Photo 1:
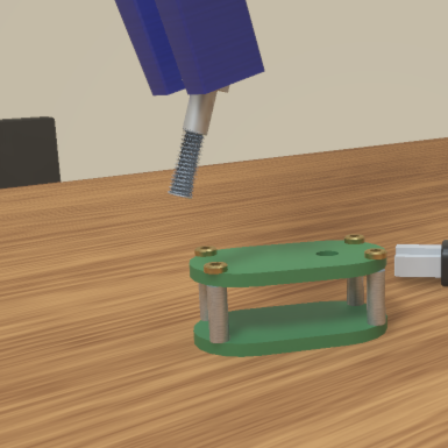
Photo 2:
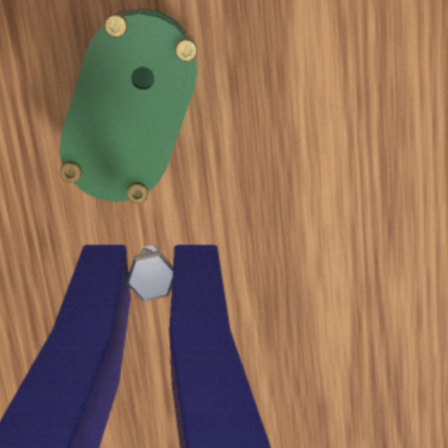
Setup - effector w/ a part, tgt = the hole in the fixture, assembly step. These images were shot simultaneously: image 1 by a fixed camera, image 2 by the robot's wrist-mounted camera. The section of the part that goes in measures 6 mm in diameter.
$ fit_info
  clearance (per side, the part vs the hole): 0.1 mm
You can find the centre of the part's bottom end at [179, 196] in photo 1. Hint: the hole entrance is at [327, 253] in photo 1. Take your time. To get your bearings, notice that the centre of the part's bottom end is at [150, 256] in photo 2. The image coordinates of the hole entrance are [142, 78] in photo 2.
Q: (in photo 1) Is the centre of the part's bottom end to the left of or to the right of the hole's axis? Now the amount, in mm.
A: left, 35.9 mm
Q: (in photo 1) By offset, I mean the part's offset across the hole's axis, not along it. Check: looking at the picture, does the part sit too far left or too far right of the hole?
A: Too far left
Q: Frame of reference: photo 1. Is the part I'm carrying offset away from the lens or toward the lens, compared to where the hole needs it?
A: It's offset toward the lens.
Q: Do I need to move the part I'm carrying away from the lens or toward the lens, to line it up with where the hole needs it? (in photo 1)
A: I need to move it away from the lens.
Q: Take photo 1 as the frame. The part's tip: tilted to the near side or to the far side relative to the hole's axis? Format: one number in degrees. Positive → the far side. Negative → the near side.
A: -6
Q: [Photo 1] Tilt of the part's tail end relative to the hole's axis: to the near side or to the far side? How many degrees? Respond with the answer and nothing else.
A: far side, 6 degrees
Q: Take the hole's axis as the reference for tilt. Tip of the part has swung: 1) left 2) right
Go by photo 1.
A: 1
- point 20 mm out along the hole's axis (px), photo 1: [325, 179]
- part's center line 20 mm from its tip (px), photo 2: [151, 269]
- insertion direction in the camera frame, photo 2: [-0.05, -0.28, 0.96]
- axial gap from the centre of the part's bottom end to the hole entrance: 20.6 mm
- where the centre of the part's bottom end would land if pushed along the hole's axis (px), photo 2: [153, 225]
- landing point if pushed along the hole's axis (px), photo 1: [185, 281]
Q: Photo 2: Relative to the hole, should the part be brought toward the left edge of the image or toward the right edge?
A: It should be brought toward the left edge.
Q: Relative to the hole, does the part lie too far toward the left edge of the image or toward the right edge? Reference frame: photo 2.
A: It lies too far toward the right edge.
